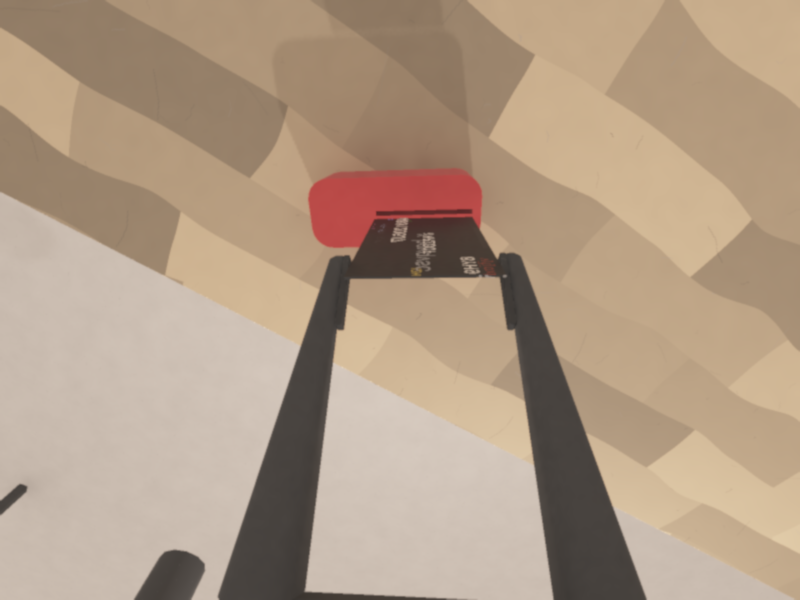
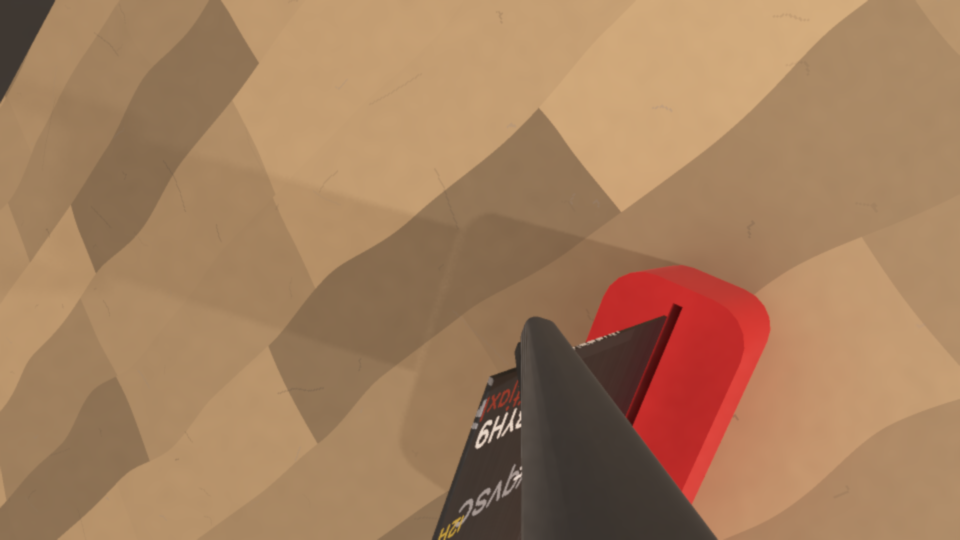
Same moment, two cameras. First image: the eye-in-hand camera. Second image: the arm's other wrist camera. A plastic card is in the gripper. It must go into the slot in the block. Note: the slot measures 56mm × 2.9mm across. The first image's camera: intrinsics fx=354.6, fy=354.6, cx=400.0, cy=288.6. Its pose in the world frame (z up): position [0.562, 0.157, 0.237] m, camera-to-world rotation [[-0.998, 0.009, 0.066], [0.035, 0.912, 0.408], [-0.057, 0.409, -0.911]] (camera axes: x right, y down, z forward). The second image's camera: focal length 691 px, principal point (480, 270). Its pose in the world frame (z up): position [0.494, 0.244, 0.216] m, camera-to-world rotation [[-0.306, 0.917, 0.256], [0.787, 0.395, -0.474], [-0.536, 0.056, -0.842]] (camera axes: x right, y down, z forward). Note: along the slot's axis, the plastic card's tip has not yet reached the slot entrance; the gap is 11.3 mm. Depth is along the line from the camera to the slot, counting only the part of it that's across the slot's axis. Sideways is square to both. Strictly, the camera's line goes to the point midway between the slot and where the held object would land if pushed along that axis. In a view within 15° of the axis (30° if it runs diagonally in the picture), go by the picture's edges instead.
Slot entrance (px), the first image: (423, 212)
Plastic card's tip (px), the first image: (422, 218)
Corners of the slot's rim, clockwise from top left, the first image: (375, 211), (472, 208), (472, 213), (376, 216)
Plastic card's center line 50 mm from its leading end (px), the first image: (423, 245)
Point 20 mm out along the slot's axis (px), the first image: (423, 220)
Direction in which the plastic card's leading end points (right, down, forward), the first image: [0.05, -0.41, 0.91]
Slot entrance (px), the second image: (640, 395)
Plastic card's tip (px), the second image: (627, 406)
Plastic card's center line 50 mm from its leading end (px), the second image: (541, 460)
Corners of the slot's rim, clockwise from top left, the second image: (673, 302), (682, 307), (609, 481), (600, 476)
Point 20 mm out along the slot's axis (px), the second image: (613, 411)
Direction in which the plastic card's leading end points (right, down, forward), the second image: [0.54, -0.05, 0.84]
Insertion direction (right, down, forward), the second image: [0.54, -0.06, 0.84]
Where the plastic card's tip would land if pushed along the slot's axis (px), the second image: (642, 397)
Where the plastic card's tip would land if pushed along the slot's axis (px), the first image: (422, 214)
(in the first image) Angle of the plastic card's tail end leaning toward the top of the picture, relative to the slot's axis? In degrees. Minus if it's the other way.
0.0
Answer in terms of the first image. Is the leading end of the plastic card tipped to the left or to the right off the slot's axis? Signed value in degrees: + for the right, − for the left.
-0.2
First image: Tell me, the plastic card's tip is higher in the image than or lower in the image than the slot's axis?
Lower
